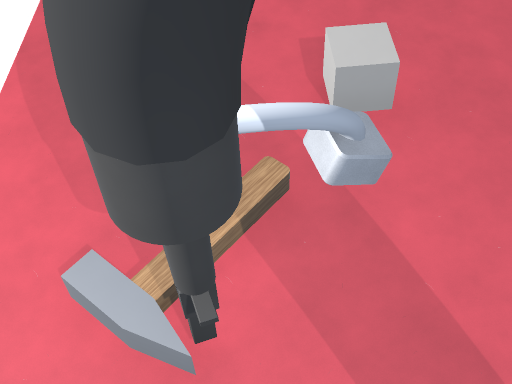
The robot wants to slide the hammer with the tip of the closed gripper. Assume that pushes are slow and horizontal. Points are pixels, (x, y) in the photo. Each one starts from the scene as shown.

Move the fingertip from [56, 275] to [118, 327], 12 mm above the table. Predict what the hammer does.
It slides, and turns counterclockwise by about 30° (seen from above).

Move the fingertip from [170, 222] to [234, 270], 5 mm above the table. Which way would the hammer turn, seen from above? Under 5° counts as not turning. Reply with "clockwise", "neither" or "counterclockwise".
clockwise

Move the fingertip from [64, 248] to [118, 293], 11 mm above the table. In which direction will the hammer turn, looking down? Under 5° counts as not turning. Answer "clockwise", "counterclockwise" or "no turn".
no turn

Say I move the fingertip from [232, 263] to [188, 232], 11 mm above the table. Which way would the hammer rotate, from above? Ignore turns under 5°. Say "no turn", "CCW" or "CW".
CCW

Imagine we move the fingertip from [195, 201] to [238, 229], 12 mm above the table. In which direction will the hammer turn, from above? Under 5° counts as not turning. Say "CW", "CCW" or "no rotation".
CW

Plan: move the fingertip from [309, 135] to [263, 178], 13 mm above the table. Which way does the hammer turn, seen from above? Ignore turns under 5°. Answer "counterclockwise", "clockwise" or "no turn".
no turn
